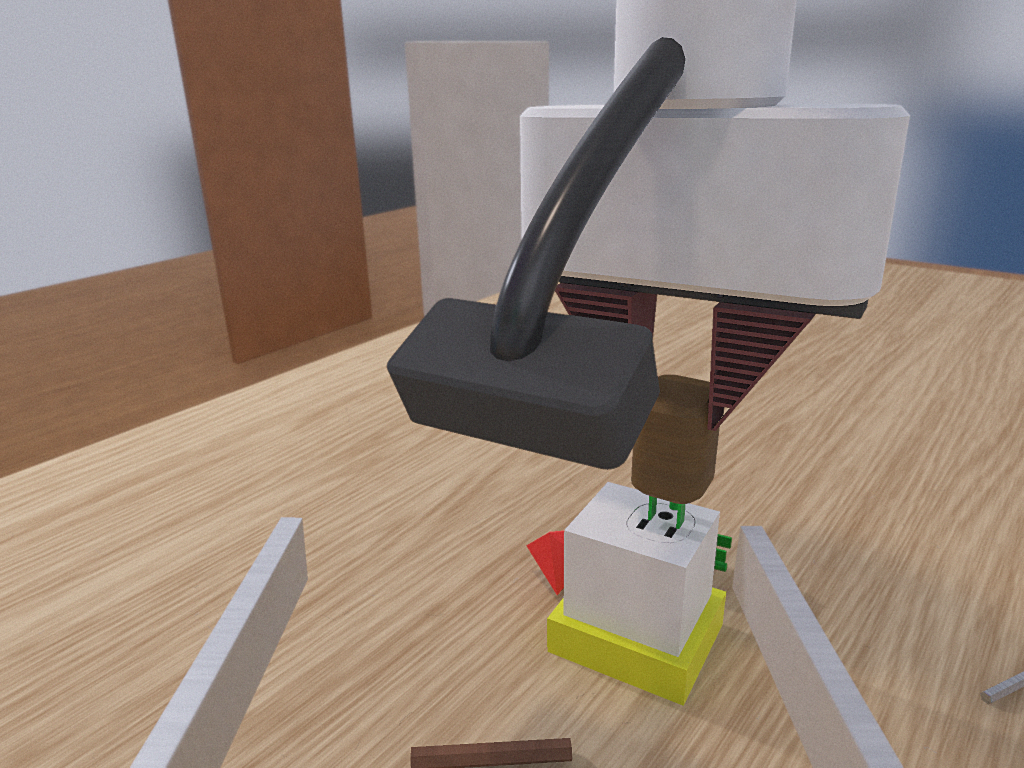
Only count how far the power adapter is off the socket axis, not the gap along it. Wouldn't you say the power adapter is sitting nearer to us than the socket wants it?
No
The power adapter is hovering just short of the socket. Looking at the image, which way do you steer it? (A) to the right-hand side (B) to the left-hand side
B
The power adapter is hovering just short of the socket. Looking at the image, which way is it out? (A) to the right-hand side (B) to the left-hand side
A
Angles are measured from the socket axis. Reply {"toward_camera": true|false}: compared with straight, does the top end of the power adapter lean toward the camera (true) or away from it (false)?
{"toward_camera": true}
